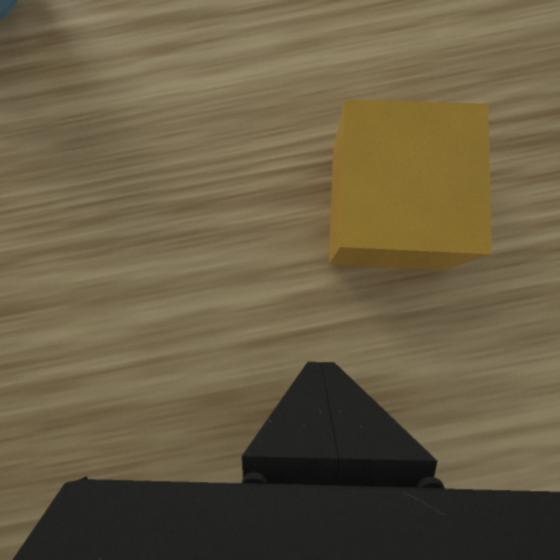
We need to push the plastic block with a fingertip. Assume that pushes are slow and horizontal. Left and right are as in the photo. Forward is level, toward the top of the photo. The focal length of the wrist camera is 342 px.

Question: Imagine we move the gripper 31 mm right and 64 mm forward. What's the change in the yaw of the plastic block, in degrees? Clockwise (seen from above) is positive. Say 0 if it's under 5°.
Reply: 0
